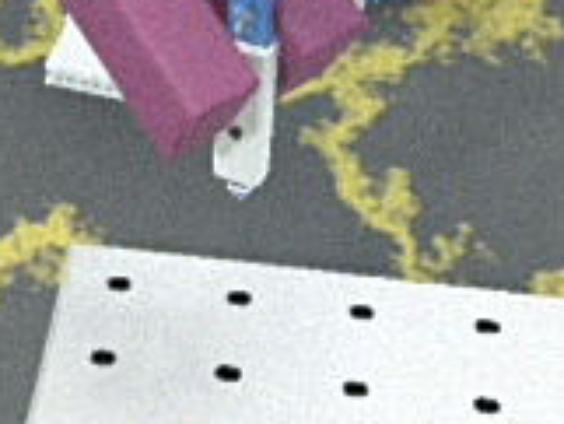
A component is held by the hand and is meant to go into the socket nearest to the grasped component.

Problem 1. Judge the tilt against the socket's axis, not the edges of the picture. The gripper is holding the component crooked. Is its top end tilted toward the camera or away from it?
away

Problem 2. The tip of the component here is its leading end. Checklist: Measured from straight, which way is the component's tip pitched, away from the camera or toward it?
The tip is pitched 2° toward the camera.

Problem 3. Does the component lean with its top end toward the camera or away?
away

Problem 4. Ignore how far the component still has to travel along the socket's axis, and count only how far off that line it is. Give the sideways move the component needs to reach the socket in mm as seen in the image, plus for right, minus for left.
+1.0 mm
